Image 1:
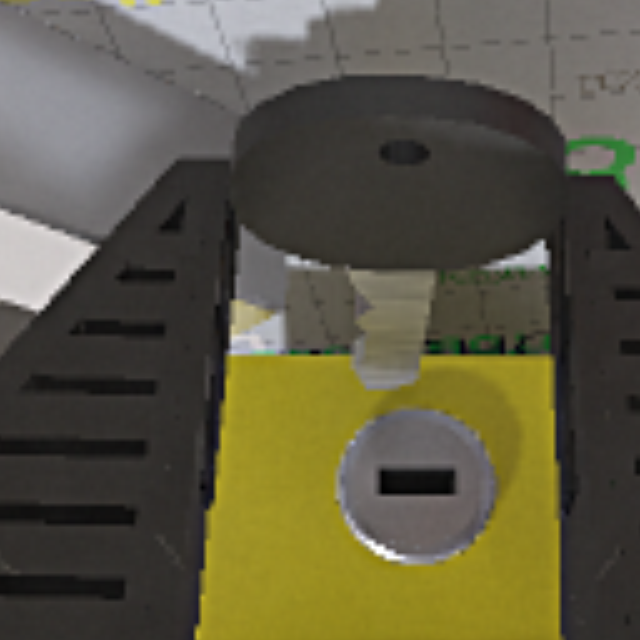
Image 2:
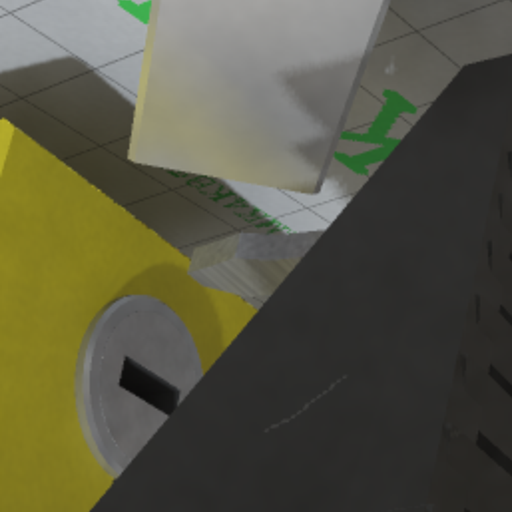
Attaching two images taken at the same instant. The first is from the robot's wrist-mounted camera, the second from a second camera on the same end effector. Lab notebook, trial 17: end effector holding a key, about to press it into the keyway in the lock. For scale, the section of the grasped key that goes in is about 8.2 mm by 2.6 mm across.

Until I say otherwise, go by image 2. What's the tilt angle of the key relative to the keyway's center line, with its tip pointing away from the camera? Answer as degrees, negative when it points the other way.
2

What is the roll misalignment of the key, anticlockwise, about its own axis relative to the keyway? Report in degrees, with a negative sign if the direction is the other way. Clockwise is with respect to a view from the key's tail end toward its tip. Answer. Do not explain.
-2

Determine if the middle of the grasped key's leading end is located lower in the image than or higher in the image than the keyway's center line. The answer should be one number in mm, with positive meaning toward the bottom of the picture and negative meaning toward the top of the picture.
-10.2

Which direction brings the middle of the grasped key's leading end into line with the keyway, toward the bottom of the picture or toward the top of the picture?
Down

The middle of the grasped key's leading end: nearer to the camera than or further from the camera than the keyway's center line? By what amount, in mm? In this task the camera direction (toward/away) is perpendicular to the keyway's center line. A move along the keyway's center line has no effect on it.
0.7 mm further

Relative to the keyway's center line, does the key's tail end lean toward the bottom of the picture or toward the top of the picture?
Down

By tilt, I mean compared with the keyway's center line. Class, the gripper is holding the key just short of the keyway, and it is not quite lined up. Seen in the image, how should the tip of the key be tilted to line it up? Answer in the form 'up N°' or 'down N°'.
down 3°
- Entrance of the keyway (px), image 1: (417, 481)
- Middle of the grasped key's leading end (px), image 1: (377, 377)
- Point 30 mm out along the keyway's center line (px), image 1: (437, 364)
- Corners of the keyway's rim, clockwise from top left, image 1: (377, 468), (456, 467), (457, 494), (378, 494)
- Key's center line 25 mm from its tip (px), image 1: (388, 283)
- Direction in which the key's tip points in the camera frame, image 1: [-0.08, 0.52, 0.85]
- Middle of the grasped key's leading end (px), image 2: (198, 267)
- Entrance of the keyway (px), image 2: (150, 387)
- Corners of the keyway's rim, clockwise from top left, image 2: (124, 354), (180, 390), (174, 419), (117, 385)
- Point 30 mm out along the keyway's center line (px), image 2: (440, 342)
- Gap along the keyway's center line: 6.4 mm
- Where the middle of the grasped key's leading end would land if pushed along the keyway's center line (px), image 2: (140, 277)
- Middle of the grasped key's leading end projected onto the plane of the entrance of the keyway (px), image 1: (375, 401)

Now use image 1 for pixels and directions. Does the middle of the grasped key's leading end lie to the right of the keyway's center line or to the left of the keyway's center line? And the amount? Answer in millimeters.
5.7 mm left

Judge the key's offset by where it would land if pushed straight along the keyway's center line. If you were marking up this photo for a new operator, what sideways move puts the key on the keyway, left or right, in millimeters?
Right, 5.7 mm
